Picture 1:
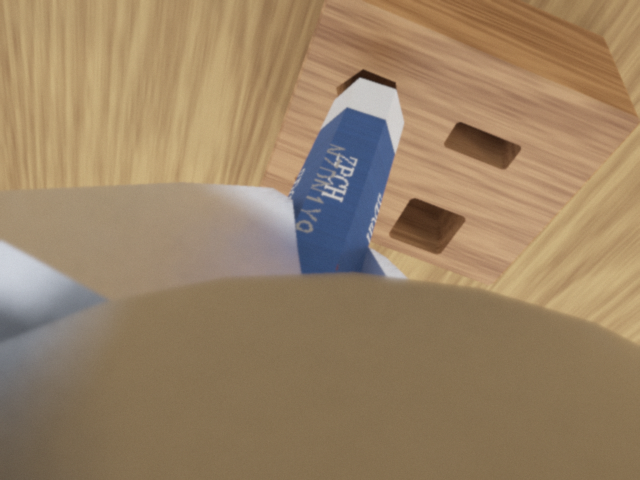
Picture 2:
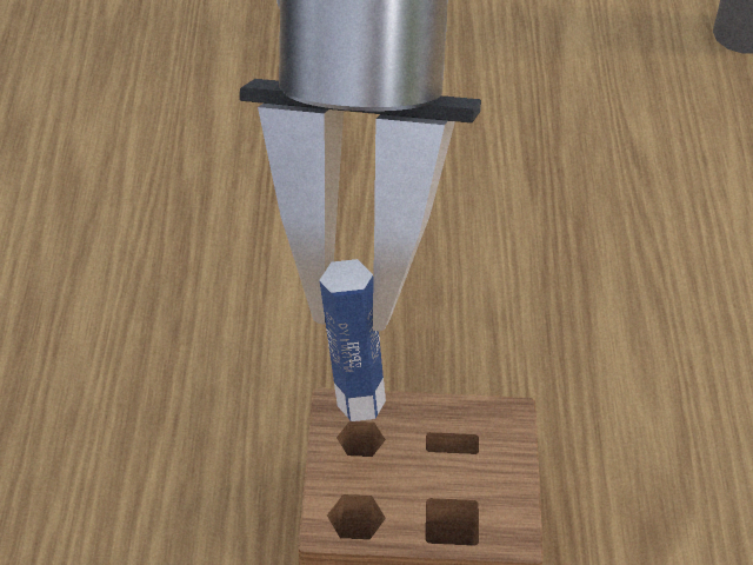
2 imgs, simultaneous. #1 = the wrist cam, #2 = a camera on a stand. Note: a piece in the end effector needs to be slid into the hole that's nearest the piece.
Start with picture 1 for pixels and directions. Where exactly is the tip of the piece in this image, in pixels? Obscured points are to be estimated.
x=369, y=111

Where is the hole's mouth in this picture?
x=367, y=100

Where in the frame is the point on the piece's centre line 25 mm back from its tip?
x=352, y=154

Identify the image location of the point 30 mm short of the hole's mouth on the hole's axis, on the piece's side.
x=357, y=149

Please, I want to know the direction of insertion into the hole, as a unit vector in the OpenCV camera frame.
[0.17, -0.69, 0.70]

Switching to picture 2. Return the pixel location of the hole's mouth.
x=360, y=438

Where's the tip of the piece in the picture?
x=361, y=403

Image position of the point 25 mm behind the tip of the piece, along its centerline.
x=357, y=371

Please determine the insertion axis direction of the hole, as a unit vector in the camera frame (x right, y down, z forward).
[-0.03, 0.68, 0.74]

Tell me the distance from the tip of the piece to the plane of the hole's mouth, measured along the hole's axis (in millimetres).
18.7

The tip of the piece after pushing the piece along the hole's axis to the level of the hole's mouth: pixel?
x=360, y=426

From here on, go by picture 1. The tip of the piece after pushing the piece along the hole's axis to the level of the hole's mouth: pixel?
x=375, y=82

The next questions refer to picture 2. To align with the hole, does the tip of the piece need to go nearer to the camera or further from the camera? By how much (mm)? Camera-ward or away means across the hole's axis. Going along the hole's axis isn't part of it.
7.4 mm nearer

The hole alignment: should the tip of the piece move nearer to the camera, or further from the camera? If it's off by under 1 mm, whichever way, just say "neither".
Nearer

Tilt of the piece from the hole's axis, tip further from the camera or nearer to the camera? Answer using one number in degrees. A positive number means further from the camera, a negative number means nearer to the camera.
0

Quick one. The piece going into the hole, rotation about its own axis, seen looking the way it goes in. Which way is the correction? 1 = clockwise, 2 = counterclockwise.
1

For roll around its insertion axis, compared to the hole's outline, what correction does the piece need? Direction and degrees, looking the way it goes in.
Clockwise 7°

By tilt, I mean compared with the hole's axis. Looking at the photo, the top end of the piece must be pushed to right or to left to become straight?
right
